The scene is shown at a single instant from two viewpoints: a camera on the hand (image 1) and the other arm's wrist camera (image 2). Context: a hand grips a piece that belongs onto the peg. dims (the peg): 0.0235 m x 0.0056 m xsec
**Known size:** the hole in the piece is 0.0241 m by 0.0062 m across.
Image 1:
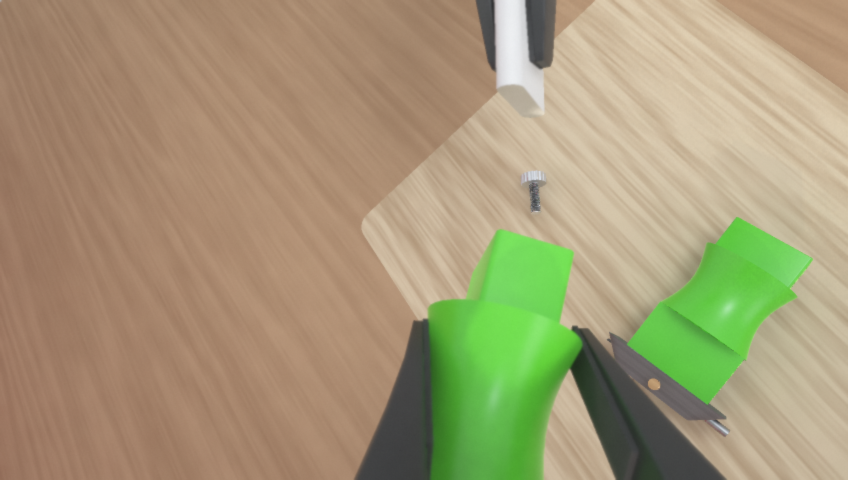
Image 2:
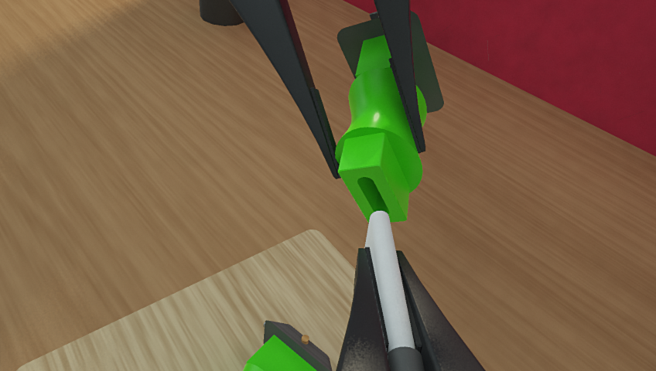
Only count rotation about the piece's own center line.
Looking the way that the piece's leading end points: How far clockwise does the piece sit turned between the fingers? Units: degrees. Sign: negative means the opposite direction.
+1.2
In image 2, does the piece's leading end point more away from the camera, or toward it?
Toward
